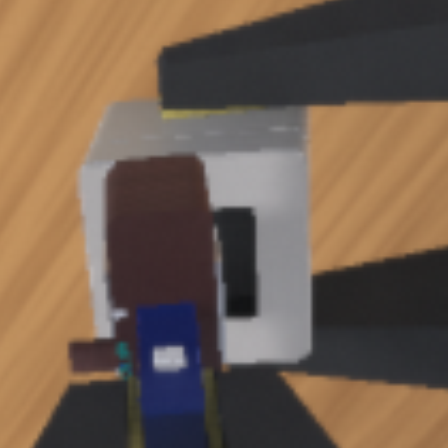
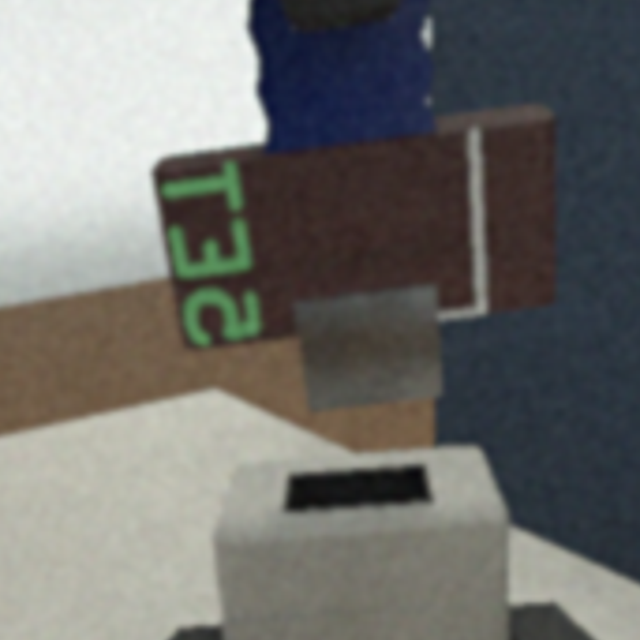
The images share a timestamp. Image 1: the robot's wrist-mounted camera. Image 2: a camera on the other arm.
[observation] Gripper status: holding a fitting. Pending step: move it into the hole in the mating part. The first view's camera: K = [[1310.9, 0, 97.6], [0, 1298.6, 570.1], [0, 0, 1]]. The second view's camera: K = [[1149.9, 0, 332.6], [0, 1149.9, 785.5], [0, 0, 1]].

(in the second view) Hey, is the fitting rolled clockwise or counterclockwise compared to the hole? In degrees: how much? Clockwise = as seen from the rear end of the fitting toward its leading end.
0.0 deg

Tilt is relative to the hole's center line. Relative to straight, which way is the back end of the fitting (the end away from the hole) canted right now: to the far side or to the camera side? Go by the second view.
Camera side

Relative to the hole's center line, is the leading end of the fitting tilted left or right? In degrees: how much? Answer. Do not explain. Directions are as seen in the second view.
right, 2.5 deg

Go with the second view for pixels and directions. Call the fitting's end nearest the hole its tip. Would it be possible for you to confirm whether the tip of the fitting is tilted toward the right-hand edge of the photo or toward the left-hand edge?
It is tilted toward the right-hand edge.

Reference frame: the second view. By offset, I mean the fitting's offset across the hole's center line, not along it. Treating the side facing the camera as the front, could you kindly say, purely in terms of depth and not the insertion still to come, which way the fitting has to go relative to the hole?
Toward the front

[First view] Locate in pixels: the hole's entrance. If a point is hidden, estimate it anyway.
[197, 266]

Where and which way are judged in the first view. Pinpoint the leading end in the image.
[164, 280]

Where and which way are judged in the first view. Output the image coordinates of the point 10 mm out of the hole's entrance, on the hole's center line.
[191, 302]

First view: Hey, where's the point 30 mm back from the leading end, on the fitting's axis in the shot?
[174, 422]

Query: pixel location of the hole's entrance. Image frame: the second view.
[357, 487]

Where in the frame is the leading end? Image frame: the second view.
[373, 384]

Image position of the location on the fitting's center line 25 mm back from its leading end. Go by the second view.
[342, 67]

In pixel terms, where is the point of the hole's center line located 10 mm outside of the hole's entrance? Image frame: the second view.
[350, 376]

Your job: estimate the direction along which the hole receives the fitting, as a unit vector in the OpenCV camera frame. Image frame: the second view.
[0.07, 0.86, 0.50]

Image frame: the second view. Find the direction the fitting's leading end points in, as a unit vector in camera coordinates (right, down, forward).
[0.12, 0.80, 0.59]

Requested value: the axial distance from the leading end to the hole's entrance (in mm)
9 mm

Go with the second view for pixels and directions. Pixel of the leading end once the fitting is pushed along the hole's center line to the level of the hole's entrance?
[378, 477]

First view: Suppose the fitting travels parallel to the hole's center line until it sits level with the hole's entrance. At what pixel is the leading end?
[170, 250]

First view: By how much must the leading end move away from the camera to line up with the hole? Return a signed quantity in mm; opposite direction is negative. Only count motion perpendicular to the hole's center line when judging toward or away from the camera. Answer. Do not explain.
1

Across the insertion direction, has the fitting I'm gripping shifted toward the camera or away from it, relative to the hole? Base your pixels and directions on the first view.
It has shifted toward the camera.

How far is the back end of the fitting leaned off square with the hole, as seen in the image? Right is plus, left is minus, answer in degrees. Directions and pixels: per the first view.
7.0°
